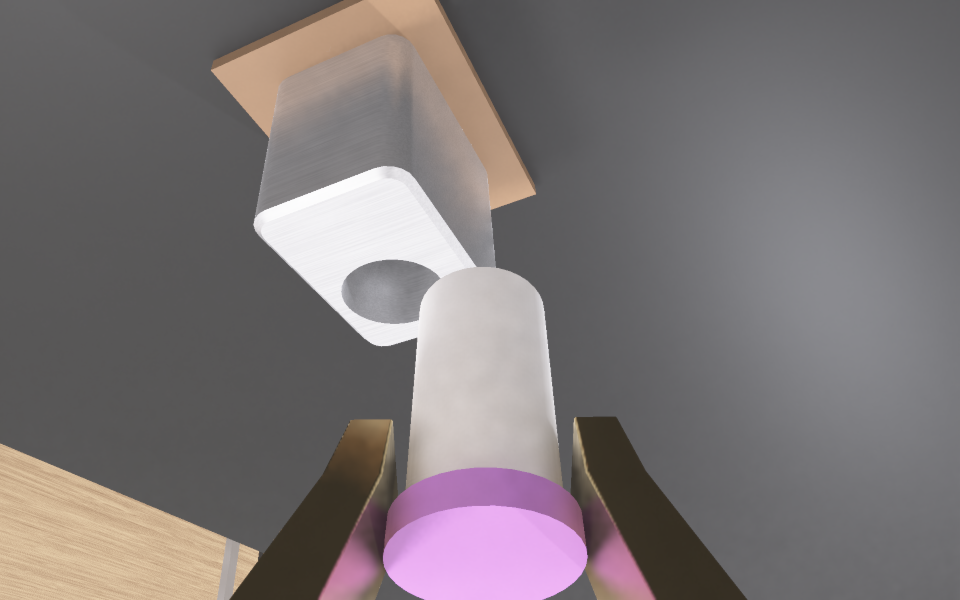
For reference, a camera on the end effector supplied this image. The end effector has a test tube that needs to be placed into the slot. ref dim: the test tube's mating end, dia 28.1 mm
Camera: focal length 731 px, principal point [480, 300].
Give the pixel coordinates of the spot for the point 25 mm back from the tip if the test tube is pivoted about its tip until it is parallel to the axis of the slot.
[488, 408]
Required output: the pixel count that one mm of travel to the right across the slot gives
3.7
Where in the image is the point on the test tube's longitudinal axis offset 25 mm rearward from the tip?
[483, 396]
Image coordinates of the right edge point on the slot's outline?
[445, 292]
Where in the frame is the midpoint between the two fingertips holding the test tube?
[483, 461]
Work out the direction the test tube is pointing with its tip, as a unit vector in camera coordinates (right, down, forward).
[-0.01, -0.67, 0.74]
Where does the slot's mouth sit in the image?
[393, 293]
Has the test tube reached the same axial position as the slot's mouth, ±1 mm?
no
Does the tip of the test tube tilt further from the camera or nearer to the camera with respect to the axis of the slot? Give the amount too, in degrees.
10.3° further
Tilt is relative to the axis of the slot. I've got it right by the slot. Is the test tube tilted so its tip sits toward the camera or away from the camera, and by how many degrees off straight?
Tip away from the camera, 10.3°
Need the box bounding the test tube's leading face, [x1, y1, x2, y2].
[426, 268, 537, 350]
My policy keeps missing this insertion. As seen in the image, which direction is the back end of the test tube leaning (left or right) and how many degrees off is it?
Left, 3.2 degrees
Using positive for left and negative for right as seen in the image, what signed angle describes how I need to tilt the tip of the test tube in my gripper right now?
3.2°
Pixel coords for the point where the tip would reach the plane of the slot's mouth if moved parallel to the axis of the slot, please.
[475, 226]
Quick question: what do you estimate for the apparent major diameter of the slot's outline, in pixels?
104
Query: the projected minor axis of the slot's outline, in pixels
64
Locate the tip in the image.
[481, 311]
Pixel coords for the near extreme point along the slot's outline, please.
[390, 259]
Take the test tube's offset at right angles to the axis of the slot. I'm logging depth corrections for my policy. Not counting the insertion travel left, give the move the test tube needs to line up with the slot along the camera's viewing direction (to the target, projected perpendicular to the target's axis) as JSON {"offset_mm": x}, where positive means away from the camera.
{"offset_mm": 26.0}
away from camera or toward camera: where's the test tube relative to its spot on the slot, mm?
toward camera, 26.0 mm
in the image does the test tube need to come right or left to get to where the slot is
left
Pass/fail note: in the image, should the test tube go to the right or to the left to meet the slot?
To the left
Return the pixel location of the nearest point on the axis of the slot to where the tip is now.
[392, 375]
